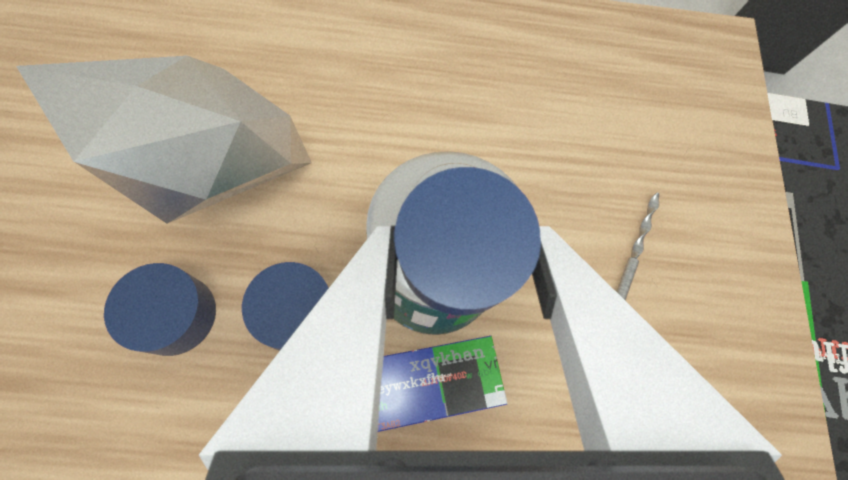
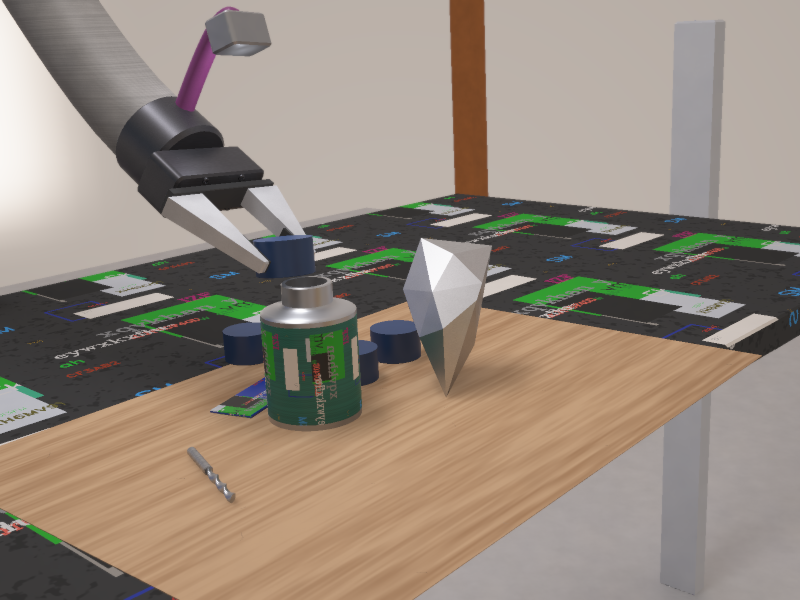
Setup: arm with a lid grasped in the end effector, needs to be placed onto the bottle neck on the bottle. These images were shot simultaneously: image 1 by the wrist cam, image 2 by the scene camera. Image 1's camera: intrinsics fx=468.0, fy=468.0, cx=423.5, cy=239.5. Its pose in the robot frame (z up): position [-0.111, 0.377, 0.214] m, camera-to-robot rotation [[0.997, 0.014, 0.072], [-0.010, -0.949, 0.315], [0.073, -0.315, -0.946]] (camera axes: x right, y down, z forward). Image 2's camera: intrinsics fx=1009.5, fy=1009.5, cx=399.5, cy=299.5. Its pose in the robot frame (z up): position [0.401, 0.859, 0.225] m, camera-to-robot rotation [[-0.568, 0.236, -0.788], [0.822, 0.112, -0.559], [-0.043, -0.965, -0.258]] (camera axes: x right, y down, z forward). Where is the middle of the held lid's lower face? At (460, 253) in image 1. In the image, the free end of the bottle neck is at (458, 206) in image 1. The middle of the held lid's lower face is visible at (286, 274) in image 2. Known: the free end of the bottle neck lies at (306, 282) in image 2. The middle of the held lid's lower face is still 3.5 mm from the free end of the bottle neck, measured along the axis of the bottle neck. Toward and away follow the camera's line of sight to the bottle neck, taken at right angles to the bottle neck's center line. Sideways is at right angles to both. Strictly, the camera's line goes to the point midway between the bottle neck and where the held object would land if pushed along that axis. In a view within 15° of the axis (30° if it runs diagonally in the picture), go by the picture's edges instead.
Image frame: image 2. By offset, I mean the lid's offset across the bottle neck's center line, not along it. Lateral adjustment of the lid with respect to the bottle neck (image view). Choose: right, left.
Right

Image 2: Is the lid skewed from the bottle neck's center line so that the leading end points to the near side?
yes

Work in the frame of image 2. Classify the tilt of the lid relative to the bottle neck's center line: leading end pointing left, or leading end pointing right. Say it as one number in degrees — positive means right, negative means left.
+1

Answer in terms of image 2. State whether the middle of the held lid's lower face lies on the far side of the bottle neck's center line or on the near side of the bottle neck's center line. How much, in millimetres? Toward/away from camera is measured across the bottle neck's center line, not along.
12 mm to the far side

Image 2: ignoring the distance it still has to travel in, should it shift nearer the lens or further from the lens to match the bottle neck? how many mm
nearer the lens, 12 mm

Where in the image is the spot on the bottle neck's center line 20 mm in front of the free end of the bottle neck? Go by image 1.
(468, 180)

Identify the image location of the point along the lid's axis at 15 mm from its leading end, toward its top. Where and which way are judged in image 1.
(464, 242)

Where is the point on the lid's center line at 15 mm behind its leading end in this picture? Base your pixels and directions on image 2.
(283, 251)

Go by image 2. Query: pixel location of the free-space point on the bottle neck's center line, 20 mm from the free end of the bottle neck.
(304, 252)

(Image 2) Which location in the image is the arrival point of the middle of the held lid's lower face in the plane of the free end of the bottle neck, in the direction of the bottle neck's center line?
(286, 279)

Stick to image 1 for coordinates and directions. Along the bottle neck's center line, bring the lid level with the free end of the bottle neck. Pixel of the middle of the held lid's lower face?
(459, 256)

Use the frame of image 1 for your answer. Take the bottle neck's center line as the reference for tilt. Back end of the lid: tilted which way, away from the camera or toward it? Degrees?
Toward the camera, 7°

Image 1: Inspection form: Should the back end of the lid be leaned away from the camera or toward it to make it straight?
The back end should be leaned 7° away from the camera.

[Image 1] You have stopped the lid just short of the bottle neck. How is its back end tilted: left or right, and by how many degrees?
Left, 2°

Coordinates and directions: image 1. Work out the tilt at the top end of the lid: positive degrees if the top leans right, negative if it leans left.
-2°
